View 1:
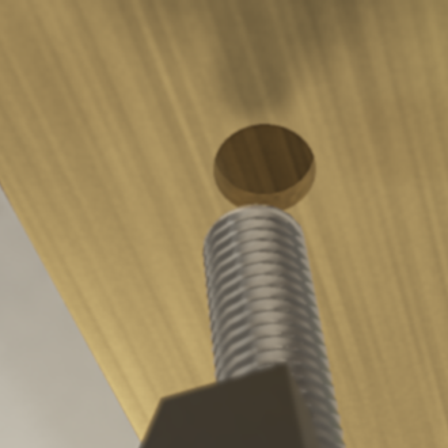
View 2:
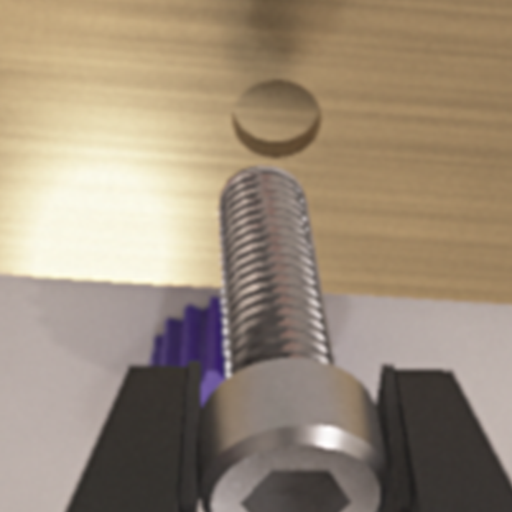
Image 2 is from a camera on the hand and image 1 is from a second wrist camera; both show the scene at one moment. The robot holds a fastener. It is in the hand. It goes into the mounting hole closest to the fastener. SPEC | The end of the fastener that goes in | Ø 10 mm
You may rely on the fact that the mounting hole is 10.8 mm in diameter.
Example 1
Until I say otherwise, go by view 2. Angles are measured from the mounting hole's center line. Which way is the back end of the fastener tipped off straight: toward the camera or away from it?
The back end is tipped toward the camera.

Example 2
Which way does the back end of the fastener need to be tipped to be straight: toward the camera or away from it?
The back end needs to be tipped away from the camera.

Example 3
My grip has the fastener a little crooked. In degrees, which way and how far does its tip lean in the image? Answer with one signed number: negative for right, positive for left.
3°

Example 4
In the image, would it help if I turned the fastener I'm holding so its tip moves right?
Yes

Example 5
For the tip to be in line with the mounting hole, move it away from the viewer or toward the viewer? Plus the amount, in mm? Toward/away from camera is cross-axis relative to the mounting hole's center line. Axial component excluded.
toward, 0.5 mm

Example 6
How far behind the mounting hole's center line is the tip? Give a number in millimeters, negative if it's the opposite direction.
+0.5

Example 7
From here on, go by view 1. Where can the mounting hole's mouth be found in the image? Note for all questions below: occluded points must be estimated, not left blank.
[264, 170]

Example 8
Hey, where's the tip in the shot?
[253, 245]

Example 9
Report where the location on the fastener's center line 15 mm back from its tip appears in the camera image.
[269, 352]

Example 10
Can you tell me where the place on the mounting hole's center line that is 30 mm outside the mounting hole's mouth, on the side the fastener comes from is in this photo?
[267, 361]

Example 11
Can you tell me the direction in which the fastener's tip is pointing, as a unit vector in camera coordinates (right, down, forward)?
[-0.09, -0.75, 0.65]

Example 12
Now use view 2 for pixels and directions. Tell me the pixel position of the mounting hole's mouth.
[276, 120]

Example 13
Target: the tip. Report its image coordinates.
[262, 202]

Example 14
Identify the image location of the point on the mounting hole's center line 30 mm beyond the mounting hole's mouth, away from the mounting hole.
[280, 289]

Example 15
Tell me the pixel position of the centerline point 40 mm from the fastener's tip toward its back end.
[292, 472]

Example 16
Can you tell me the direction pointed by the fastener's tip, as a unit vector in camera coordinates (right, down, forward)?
[-0.06, -0.69, 0.72]

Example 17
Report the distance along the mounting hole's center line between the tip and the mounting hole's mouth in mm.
15.1 mm

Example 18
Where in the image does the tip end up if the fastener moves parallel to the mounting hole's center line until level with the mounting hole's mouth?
[261, 124]

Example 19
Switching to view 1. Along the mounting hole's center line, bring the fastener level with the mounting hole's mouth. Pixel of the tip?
[253, 157]
